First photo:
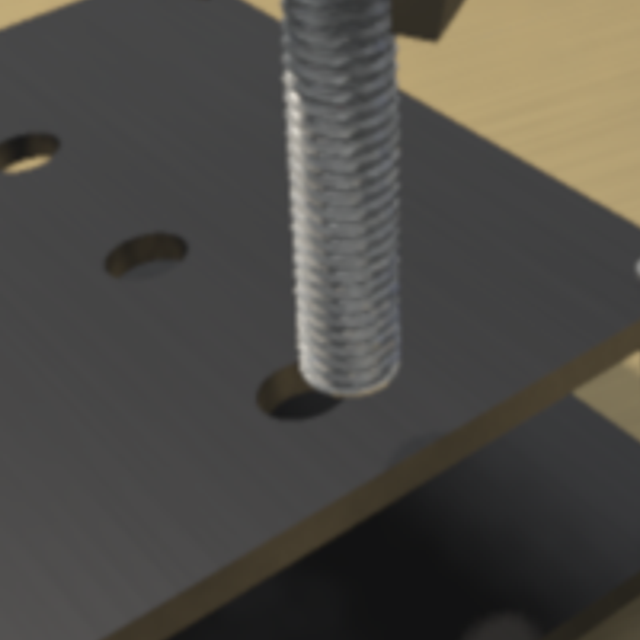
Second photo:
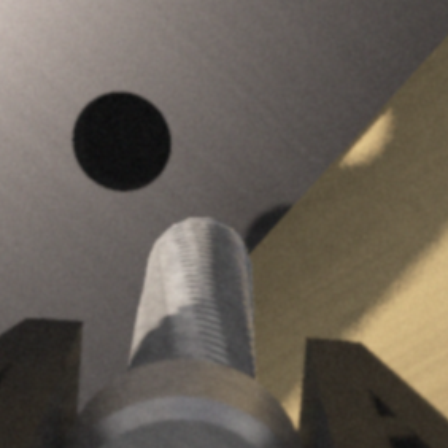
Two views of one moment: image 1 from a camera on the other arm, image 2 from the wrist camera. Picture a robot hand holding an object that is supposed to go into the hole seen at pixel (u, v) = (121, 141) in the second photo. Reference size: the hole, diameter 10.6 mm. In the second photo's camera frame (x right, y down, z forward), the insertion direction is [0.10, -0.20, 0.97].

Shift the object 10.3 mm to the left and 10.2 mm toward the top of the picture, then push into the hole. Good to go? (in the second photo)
No. Tilt the object's rear end 9° to the left, pivoting on its tip. Then make that move, and slide it straight in.
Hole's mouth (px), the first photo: [303, 389]
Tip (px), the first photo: [350, 365]
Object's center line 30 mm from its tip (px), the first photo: [342, 112]
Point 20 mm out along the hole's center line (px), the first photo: [266, 240]
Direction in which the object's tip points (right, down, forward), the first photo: [-0.08, 0.78, 0.62]
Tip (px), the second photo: [200, 265]
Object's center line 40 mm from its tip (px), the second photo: [189, 402]
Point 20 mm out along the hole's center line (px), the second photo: [70, 172]
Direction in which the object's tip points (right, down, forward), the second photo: [-0.07, -0.23, 0.97]
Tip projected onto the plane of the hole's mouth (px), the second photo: [221, 240]
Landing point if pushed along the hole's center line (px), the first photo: [370, 455]
